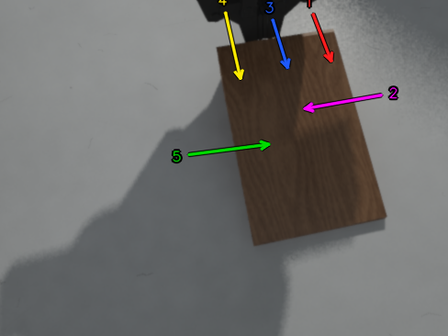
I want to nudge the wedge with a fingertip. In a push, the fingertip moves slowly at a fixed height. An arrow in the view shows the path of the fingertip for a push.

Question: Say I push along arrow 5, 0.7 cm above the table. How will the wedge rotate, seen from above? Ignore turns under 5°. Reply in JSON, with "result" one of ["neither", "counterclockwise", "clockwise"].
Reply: {"result": "counterclockwise"}
